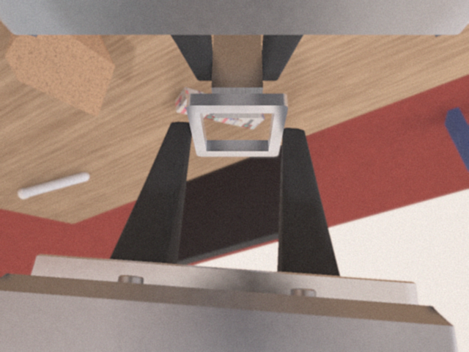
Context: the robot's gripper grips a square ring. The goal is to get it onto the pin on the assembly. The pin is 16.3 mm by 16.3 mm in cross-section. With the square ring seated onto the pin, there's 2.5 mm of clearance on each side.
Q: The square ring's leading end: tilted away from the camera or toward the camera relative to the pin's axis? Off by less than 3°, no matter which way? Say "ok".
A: ok
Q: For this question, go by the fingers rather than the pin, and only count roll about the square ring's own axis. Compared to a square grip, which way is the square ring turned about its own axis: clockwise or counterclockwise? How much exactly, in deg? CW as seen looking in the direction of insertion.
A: 1° clockwise
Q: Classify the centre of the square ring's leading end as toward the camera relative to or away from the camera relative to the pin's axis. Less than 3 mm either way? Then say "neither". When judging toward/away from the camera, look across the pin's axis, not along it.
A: neither
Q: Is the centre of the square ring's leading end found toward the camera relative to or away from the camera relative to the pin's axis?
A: Toward
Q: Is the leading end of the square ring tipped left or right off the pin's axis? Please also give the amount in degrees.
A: 0°
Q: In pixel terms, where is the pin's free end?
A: (237, 103)
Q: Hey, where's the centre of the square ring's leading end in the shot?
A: (237, 122)
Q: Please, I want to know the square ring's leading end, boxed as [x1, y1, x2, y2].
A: [186, 92, 287, 145]
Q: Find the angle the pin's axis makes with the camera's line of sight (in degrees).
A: 52
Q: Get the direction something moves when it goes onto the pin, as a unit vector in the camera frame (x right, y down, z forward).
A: [0.00, -0.90, 0.43]
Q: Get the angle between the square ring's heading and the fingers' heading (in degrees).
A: 5
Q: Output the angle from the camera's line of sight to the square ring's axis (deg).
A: 55
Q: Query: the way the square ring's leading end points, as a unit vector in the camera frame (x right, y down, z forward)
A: [0.00, -0.90, 0.43]
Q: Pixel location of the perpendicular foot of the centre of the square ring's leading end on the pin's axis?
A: (237, 126)
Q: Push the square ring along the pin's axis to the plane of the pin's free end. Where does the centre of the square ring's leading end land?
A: (237, 99)
